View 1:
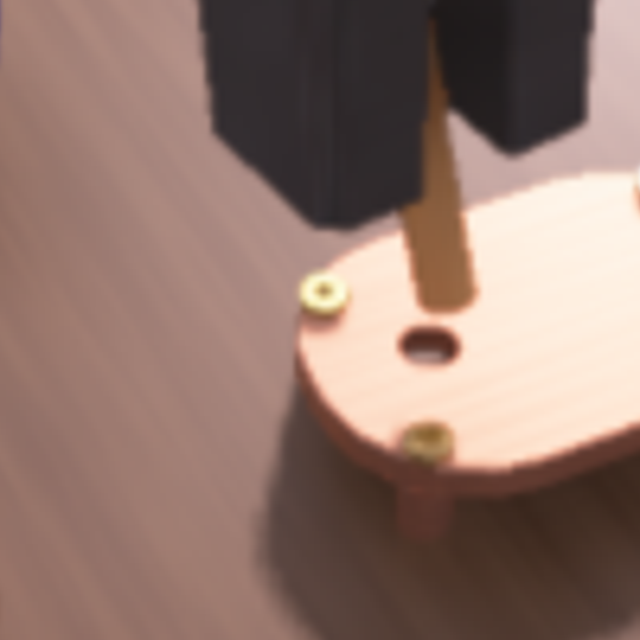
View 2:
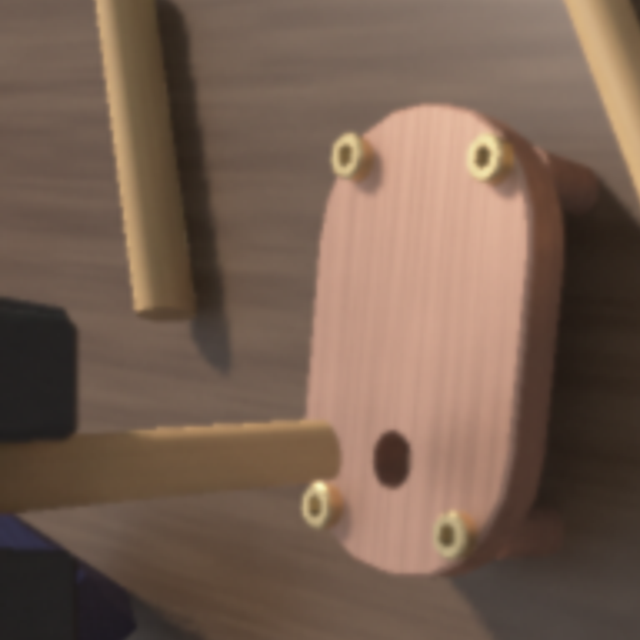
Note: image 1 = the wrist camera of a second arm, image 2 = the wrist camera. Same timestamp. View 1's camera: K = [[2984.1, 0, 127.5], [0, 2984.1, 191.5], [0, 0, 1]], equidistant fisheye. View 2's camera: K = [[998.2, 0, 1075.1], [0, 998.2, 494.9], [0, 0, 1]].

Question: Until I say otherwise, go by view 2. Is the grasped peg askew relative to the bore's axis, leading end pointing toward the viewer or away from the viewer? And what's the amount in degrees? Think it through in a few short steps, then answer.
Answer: If it were straight, the grasped peg would be seen about 60° from end-on
It's seen about 67° from end-on
Its rear end leans 67 - 60 = 7° away from the viewer, so its leading end points toward the viewer
Answer: toward, 7°

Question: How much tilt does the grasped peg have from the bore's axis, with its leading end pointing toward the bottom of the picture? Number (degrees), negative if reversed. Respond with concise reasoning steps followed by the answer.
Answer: Leading end at (325, 450)
20 mm back along its center line: (19, 475)
If it were straight, that would be at (31, 438)
The difference has a component of 36.9 px toward the bottom of the picture
At about 13.52 px/mm, that's 36.9 / 13.52 = 2.7 mm
Its rear end leans asin(2.7 / 20) = 8° that way, so its leading end points toward the top of the picture
Answer: -8

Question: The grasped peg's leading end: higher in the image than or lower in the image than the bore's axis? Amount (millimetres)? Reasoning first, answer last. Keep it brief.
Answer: Leading end at (325, 450), bore at (391, 459)
Gap along the axis ≈ 6.7 mm
Pushed straight in, it lands at (399, 453)
Its miss has a component of 7.0 px toward the top of the picture
Scale that way ≈ 10.18 px/mm
Offset = 7.0 / 10.18 = 0.7 mm
Answer: higher, 0.7 mm
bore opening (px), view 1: (429, 345)
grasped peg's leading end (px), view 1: (446, 295)
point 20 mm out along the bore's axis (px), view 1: (440, 175)
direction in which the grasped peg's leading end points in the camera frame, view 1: [0.21, 0.76, 0.62]
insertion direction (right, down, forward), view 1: [0.02, 0.75, 0.66]
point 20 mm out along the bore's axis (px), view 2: (137, 451)
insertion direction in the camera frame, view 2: [0.38, 0.00, 0.92]
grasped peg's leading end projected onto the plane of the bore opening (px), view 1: (443, 350)
